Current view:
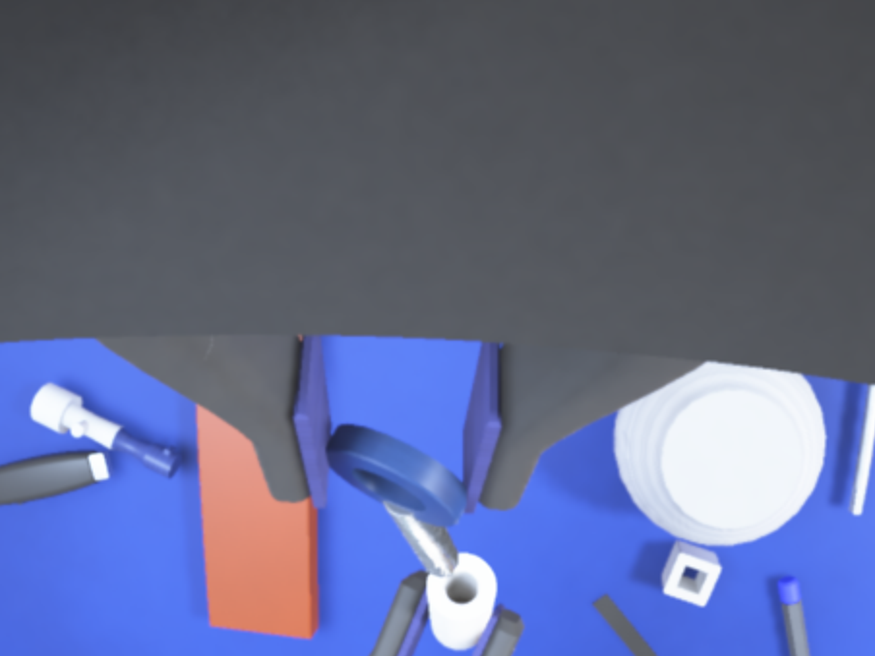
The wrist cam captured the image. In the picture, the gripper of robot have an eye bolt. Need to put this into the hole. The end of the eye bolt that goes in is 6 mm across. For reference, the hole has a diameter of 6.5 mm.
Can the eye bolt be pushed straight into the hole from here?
No. Tilt the eye bolt's back end 8.0 degrees right, pivoting on its tip. Shift the eye bolt 3 mm right. Then guide it straight in.
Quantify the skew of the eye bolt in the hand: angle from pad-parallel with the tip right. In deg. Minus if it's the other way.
12.5
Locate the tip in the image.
(442, 561)
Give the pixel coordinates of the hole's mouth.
(461, 586)
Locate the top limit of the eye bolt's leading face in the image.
(442, 543)
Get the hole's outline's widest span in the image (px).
36
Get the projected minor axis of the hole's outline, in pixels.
35
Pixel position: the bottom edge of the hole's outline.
(461, 604)
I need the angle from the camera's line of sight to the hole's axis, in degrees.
14.2
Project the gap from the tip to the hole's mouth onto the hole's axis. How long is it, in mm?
Hard to tell from nearly end-on: about 14 to 30 mm. A side view would settle it.
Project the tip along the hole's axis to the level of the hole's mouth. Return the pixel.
(443, 586)
